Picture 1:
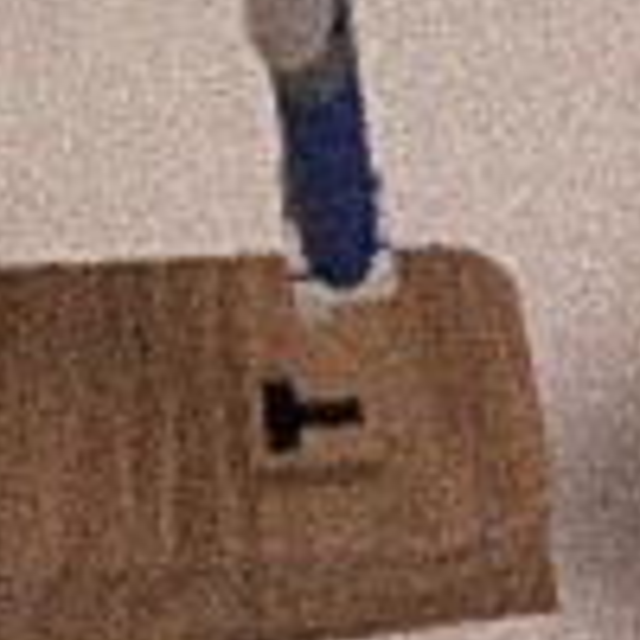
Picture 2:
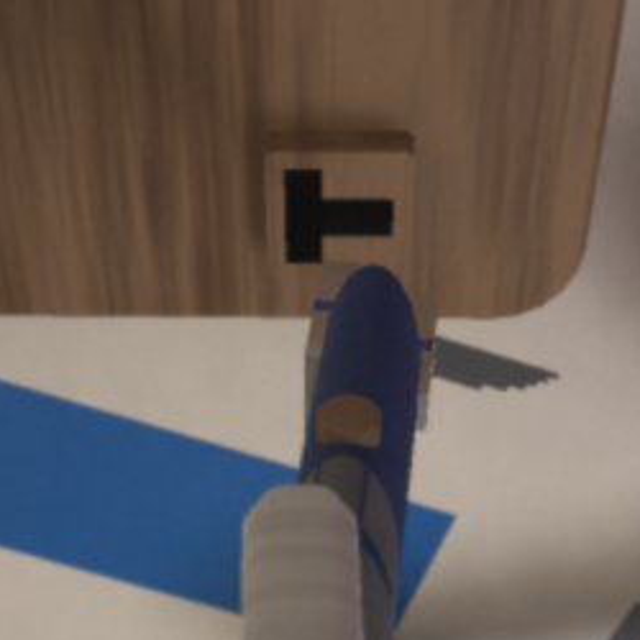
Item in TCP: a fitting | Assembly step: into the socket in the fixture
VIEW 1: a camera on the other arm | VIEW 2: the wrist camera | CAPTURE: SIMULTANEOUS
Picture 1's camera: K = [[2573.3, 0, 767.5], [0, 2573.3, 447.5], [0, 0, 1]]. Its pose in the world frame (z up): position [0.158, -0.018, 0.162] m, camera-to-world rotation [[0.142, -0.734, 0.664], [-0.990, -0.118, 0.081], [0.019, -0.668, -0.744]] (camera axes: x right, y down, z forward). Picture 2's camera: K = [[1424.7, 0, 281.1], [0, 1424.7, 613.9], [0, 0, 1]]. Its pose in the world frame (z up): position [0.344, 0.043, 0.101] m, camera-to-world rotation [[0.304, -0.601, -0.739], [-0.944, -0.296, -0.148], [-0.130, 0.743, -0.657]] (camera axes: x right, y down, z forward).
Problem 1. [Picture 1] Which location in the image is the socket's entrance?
(313, 414)
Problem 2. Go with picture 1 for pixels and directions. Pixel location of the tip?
(346, 290)
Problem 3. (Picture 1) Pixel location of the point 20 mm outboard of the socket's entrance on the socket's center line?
(307, 224)
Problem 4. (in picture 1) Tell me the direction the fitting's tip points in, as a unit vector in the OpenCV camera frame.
[-0.01, 0.69, 0.72]
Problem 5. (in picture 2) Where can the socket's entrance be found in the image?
(338, 217)
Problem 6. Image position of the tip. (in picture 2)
(380, 310)
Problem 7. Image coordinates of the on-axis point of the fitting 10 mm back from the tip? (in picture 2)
(366, 407)
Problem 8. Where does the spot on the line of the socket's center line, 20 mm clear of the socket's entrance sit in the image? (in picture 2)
(335, 402)
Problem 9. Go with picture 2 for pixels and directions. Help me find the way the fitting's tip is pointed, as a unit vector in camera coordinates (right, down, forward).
[0.13, -0.72, 0.68]
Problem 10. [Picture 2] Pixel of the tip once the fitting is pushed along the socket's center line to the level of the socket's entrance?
(379, 204)
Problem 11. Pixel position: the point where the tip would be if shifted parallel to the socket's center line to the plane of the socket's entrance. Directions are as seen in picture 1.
(348, 402)
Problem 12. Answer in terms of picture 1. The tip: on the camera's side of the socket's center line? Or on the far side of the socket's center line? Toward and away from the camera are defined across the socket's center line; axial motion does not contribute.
Far side
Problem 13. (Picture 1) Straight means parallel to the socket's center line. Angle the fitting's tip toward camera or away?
away
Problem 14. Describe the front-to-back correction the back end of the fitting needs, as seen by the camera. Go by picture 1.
Leaning toward the camera
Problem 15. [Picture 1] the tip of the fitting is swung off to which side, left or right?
right
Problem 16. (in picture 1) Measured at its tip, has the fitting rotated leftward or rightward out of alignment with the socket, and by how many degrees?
Rightward, 5°
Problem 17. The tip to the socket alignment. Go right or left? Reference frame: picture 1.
Left
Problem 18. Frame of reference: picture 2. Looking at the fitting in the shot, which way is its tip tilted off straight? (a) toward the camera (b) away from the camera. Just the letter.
b
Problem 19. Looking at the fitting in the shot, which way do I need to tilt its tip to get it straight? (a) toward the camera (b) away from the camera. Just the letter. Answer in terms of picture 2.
a
